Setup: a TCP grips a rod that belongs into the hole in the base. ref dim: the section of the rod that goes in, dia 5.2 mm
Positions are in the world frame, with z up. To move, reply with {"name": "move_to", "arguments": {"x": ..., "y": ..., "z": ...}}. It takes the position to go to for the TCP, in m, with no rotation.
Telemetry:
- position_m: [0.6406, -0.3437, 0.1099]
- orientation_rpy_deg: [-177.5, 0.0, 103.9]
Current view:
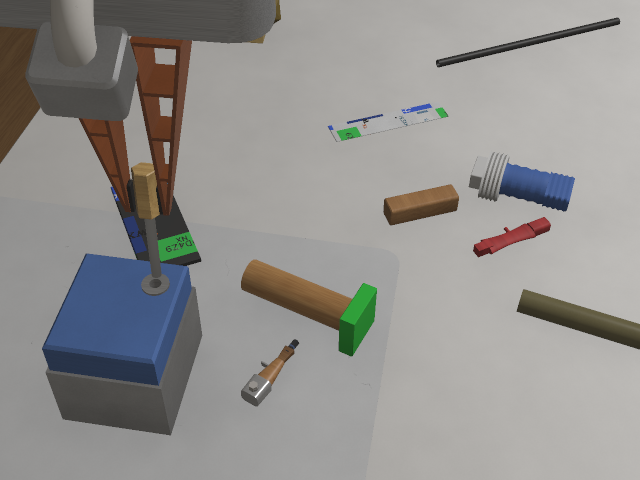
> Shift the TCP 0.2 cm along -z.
{"name": "move_to", "arguments": {"x": 0.6406, "y": -0.3437, "z": 0.1079}}

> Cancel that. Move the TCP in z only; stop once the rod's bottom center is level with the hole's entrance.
{"name": "move_to", "arguments": {"x": 0.6406, "y": -0.3437, "z": 0.1077}}
